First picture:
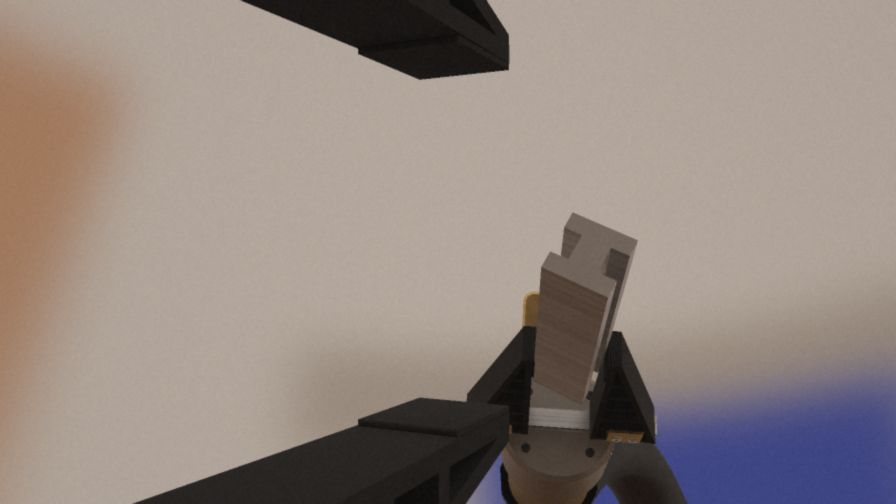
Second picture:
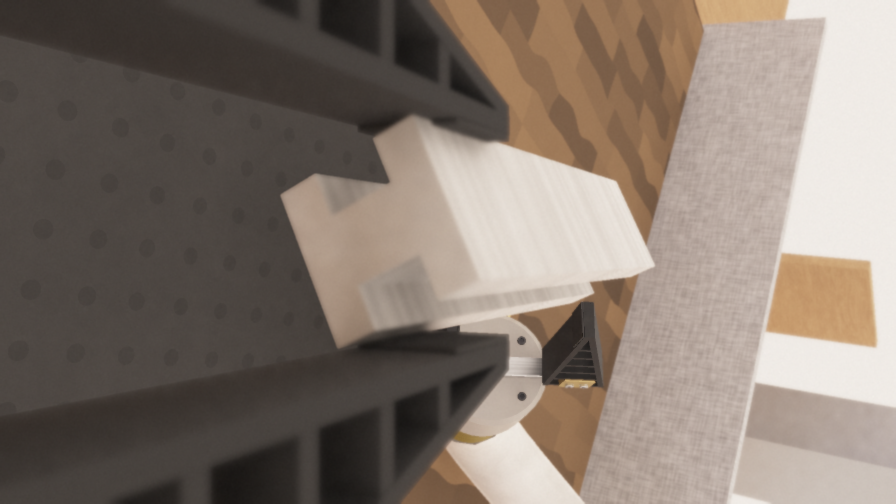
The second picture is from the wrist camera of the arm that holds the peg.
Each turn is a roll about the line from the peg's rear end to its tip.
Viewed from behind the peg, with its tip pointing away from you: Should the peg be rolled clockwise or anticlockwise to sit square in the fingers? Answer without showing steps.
clockwise
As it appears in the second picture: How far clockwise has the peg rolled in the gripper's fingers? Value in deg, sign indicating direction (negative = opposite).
-25
